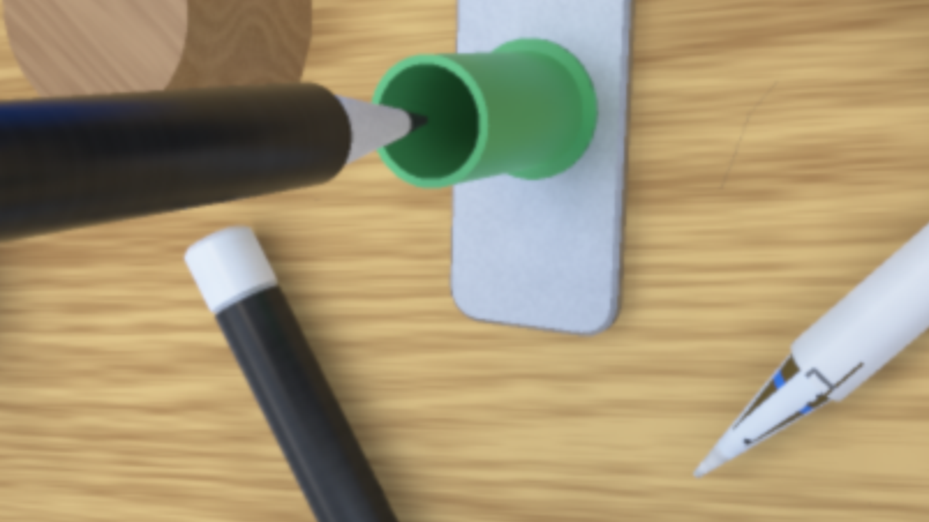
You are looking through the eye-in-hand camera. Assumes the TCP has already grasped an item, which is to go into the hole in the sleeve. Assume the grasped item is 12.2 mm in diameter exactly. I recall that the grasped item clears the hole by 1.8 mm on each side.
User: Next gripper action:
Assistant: It's lined up and straight, so slide it straight in.
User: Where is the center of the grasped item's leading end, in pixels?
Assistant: [424, 120]
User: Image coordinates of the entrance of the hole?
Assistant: [427, 121]
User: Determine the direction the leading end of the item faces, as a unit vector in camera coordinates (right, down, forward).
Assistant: [0.36, -0.13, 0.93]
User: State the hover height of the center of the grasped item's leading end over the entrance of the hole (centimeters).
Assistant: 0.12 cm
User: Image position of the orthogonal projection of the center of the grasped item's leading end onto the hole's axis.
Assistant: [423, 122]
